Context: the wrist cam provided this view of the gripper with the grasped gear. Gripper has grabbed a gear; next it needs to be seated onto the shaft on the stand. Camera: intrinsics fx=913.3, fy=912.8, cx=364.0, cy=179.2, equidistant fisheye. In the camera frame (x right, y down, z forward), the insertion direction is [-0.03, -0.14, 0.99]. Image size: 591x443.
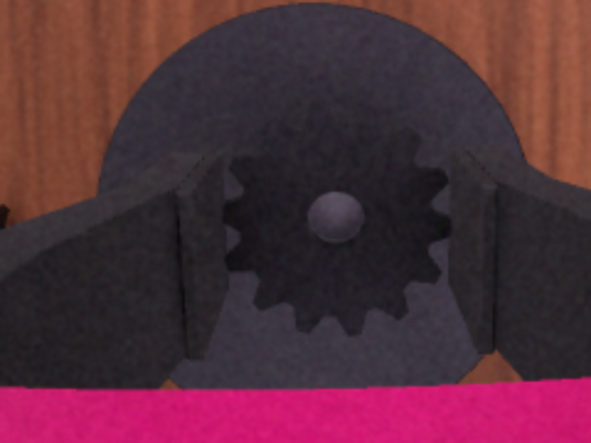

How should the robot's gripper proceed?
Tilt the gear's tail end 3° toward the bottom of the picture, pivoting on its leading end. Then slide it straight on.
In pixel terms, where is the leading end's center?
(335, 215)
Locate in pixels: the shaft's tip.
(335, 212)
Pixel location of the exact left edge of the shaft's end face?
(308, 212)
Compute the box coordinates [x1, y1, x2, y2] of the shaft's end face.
[308, 186, 362, 239]
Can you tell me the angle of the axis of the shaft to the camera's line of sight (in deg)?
10
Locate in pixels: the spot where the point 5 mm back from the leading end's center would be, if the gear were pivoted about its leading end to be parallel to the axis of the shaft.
(336, 220)
